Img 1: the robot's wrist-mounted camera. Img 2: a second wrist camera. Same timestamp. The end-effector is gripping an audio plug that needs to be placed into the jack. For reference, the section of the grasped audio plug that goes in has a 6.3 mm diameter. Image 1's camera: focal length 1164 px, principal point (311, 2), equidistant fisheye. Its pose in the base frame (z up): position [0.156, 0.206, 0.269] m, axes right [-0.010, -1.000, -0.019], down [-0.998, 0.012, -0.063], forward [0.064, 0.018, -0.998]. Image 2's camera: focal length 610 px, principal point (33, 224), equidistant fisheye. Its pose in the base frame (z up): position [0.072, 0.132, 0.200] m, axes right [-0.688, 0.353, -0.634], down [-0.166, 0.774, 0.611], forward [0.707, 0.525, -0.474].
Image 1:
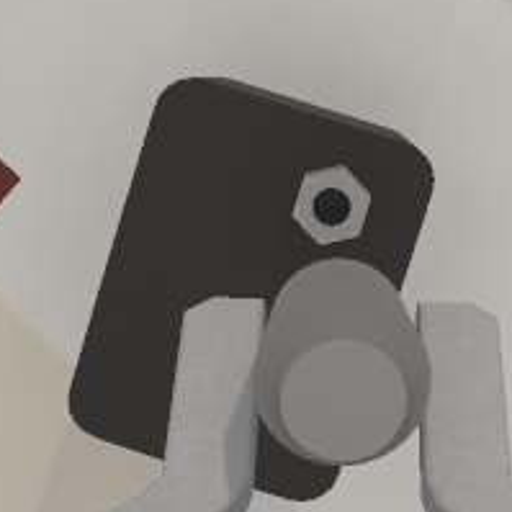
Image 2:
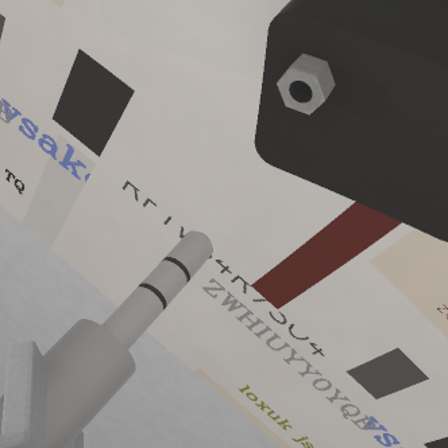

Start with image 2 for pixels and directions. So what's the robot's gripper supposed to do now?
Swing the audio plug's back end 3.0° to the right, pivoting on its tip. Move the audio plug 0.2 cm to the left and 0.2 cm further from the camera. Then push it straight in.
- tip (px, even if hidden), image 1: (336, 288)
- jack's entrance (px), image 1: (331, 207)
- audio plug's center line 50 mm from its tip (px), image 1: (340, 362)
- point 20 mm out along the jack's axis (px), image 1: (331, 221)
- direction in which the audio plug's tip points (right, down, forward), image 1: [0.01, 0.13, 0.99]
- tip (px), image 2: (201, 240)
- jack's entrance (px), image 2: (300, 91)
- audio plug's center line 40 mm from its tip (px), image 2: (66, 388)
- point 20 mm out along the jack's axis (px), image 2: (272, 130)
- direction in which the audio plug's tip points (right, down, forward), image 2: [0.68, -0.59, 0.43]
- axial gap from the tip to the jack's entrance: 6.2 cm
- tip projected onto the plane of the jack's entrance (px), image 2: (311, 90)
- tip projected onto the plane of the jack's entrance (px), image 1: (335, 224)
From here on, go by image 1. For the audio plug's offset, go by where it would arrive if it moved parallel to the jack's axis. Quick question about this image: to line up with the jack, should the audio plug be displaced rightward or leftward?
It should be displaced leftward.
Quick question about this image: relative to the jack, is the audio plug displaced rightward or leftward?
It's displaced rightward.
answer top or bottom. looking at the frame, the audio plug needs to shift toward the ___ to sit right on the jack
top
